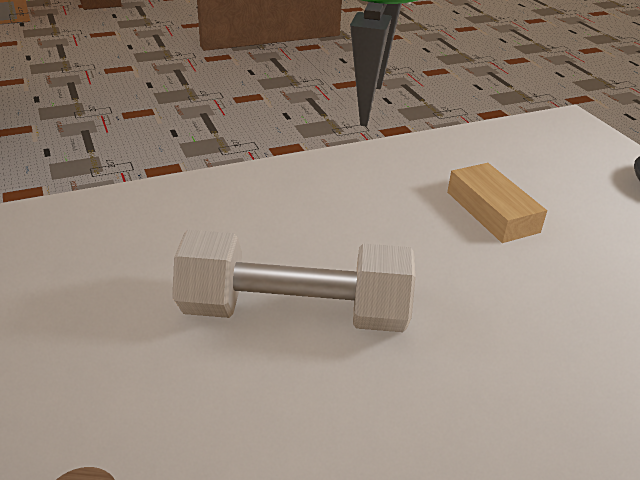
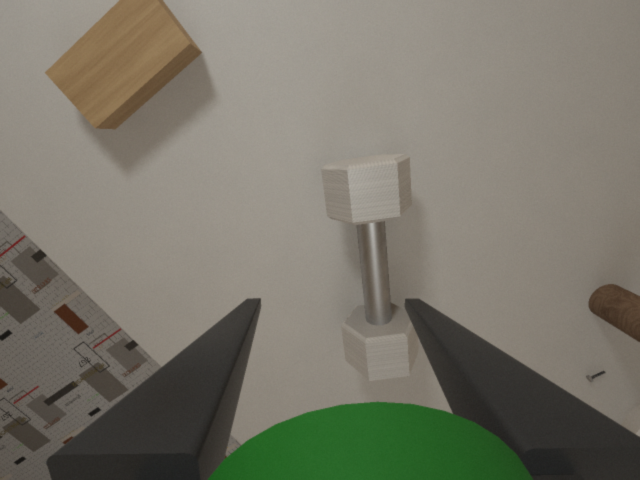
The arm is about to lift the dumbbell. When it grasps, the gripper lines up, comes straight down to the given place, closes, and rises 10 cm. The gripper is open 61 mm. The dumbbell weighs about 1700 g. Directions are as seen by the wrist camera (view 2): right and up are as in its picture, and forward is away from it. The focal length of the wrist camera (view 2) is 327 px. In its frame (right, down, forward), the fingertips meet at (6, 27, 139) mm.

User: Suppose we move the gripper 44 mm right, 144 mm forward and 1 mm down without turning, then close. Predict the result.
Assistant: It slips out of the fingers as they lift.

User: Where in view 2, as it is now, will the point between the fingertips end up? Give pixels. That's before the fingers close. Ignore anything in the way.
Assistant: (377, 271)

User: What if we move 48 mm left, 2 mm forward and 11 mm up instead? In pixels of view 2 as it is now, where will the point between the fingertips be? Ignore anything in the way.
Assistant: (222, 276)

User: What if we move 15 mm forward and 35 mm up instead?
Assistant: (332, 221)
